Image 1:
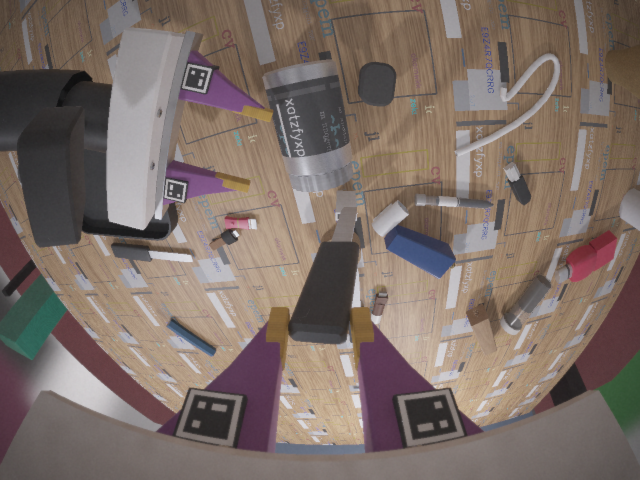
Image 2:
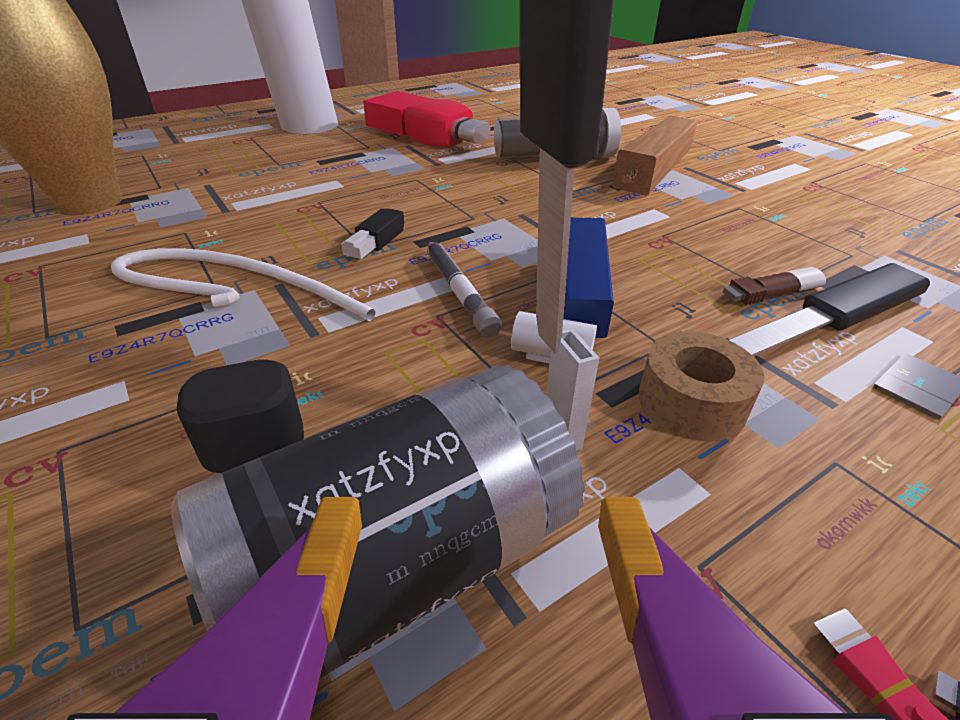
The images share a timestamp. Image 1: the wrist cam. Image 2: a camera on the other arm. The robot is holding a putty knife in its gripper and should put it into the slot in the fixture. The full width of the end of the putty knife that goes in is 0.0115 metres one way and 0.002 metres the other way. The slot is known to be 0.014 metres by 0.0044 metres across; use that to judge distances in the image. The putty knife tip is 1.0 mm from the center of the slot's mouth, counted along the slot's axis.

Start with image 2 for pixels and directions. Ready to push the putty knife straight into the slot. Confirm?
No. Swing the putty knife's tail end 2 degrees to the right and 9 degrees further from the camera, pivoting on its leading end. Roll it 6 degrees clockwise, as seen from its tail end. Move the putty knife 8.6 mm to the right and 2.6 mm further from the camera. Then guide it straight in.

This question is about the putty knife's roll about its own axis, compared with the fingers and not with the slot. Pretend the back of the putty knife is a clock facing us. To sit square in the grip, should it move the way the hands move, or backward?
It should move the way the hands move, 5°.

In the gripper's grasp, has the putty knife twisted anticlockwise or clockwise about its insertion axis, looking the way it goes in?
Anticlockwise
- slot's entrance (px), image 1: (346, 216)
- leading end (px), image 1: (350, 207)
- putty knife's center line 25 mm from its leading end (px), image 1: (346, 220)
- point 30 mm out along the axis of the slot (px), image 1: (346, 237)
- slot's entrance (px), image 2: (575, 344)
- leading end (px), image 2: (547, 343)
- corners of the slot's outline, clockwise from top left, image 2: (558, 334), (570, 331), (593, 356), (580, 359)
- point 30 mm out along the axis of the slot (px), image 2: (588, 261)
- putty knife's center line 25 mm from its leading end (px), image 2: (550, 282)
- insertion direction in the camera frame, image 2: [-0.01, 0.77, 0.63]
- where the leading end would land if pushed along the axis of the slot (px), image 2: (547, 346)
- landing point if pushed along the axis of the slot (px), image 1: (350, 207)

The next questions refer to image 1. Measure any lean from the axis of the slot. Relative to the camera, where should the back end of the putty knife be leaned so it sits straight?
Away from the camera

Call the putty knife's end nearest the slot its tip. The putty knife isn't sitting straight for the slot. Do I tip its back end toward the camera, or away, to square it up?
Away

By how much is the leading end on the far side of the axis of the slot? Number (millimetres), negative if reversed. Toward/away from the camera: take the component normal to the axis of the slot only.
-8.4

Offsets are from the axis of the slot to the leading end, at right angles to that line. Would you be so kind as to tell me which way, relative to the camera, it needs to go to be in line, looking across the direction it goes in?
Away from the camera
